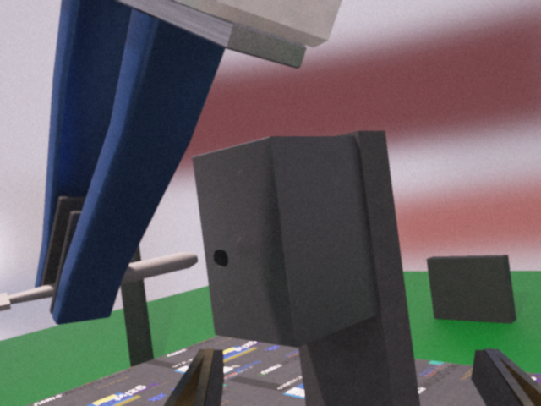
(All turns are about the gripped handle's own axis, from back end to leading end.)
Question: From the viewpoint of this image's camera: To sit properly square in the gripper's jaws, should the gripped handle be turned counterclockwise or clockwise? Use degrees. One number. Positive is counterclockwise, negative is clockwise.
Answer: -24.7

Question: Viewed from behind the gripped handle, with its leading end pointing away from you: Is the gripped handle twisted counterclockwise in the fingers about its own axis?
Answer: Yes
